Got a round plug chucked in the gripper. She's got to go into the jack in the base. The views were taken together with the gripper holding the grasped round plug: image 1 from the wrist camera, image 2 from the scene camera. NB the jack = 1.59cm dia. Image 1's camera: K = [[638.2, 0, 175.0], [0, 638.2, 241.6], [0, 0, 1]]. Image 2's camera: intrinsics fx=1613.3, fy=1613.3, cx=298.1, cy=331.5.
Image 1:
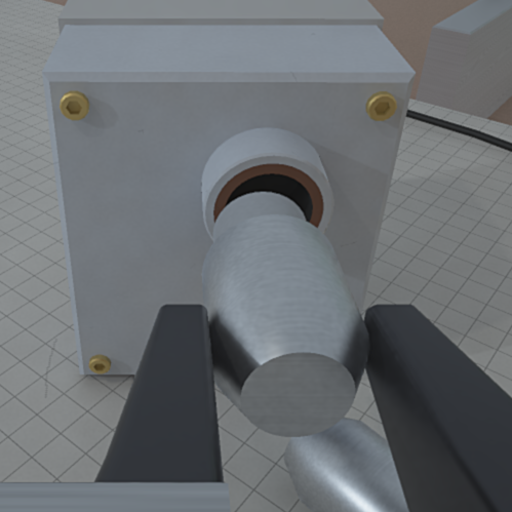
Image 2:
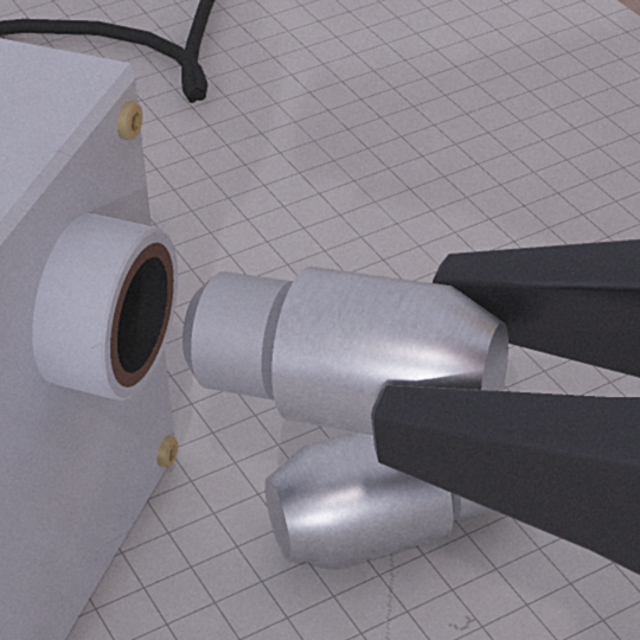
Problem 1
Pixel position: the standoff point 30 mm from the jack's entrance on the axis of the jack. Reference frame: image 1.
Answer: (292, 326)
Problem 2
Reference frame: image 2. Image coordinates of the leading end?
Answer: (199, 327)
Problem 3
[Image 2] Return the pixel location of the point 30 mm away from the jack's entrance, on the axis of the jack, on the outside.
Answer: (356, 365)
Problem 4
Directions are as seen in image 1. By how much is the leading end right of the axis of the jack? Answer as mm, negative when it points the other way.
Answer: -2.2
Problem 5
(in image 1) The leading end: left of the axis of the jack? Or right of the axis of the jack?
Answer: Left
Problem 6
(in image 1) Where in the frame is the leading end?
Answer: (258, 227)
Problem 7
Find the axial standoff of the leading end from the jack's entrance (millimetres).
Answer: 9.8
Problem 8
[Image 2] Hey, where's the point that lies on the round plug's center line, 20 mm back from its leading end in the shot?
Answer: (346, 350)
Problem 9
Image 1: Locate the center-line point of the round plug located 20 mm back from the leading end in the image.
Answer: (274, 297)
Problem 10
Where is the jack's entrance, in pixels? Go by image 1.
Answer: (268, 212)
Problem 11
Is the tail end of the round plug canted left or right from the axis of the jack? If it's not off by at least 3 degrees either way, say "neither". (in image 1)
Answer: neither
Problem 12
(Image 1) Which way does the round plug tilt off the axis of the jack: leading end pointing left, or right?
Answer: Left
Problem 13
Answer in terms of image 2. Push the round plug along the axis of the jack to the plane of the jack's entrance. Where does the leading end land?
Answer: (131, 311)
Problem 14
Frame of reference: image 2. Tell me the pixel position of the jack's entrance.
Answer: (142, 315)
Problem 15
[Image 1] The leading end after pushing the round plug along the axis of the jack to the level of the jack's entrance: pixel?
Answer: (252, 196)
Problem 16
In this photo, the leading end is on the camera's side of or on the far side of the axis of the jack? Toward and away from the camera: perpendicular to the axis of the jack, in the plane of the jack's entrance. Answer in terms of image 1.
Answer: Camera's side
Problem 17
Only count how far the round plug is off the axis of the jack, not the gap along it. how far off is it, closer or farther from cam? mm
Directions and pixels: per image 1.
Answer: closer, 3.8 mm
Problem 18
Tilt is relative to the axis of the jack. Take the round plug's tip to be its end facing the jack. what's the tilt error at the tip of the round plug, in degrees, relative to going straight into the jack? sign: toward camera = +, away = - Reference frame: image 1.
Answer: -5°
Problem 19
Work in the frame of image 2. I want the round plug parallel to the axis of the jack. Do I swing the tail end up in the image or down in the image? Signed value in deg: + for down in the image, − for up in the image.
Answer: 4
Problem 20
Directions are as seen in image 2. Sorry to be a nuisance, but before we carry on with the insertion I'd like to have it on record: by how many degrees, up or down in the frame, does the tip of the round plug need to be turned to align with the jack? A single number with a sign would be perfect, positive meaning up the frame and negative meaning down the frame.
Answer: +4°
